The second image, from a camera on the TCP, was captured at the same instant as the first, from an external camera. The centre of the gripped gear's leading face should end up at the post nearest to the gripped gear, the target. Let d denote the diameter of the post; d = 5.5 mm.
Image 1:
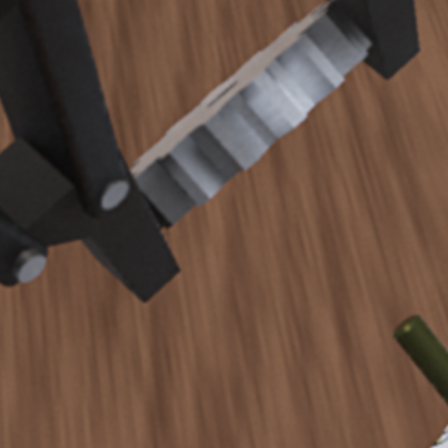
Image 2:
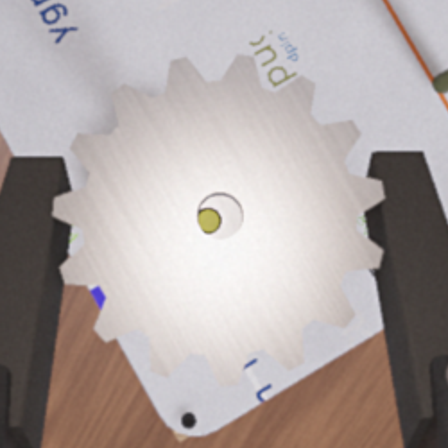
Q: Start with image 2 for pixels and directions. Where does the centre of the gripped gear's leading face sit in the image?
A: (219, 218)
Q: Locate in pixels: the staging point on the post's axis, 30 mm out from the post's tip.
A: (214, 219)
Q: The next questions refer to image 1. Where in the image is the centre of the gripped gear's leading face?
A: (261, 138)
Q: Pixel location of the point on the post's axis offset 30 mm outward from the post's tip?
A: (286, 175)
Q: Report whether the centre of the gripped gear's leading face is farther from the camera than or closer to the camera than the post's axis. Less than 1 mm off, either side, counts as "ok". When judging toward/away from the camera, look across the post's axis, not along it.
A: ok
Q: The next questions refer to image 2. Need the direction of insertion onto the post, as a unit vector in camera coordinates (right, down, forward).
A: [-0.06, 0.08, 0.99]
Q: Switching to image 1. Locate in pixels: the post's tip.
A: (404, 323)
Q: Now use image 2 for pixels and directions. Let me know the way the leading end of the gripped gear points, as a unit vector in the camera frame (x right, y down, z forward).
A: [-0.02, 0.11, 0.99]
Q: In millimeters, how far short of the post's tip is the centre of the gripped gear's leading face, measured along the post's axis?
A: 36.9 mm
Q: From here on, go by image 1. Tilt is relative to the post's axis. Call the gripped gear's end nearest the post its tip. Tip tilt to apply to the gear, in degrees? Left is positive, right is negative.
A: +3°
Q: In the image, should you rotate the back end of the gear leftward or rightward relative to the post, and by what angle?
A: Rightward, 3°
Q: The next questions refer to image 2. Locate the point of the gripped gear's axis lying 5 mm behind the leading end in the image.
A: (219, 216)
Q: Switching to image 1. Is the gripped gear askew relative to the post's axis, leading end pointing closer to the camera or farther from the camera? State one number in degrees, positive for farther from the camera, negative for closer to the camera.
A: -1
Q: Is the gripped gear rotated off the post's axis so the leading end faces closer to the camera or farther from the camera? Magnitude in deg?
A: 1° closer
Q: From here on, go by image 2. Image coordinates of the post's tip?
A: (208, 220)
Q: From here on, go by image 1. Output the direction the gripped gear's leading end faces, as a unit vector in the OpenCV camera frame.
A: [0.64, 0.74, 0.21]
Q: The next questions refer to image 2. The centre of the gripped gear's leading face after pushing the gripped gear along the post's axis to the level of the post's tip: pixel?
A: (211, 219)
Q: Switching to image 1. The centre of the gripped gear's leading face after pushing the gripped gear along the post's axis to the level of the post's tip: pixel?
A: (406, 321)
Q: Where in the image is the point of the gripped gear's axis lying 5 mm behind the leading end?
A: (239, 113)
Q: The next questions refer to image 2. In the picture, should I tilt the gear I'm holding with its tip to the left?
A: Yes
